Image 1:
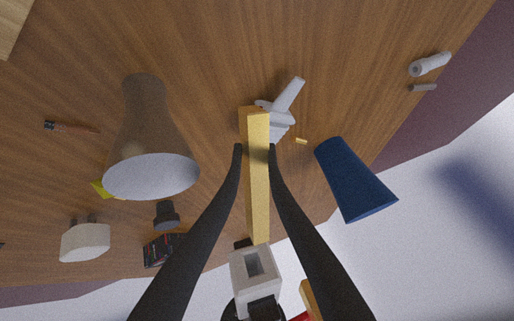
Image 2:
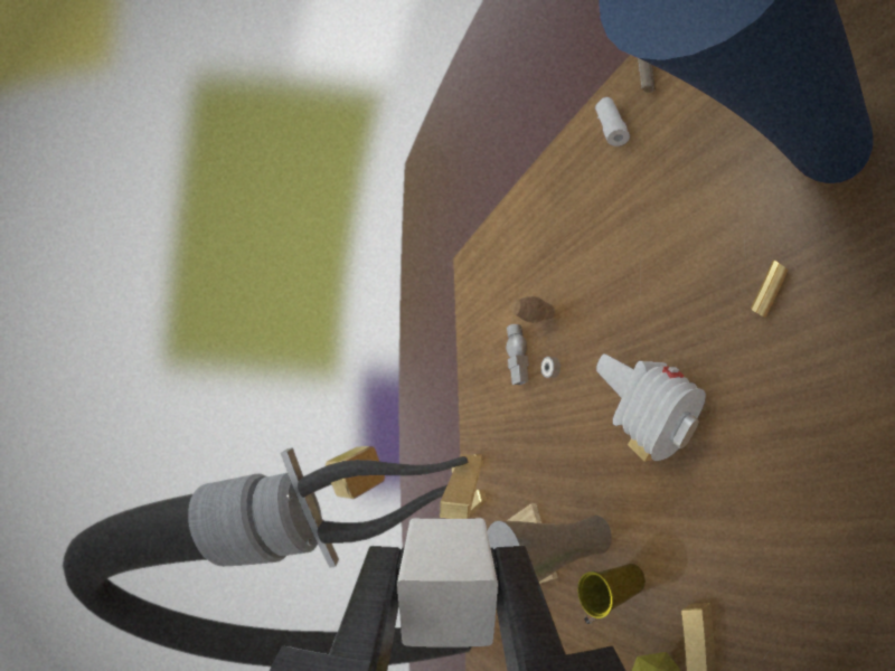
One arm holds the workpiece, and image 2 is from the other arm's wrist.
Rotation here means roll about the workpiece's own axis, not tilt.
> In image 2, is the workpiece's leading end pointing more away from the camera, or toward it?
toward
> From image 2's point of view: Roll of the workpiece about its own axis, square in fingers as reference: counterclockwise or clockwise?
clockwise
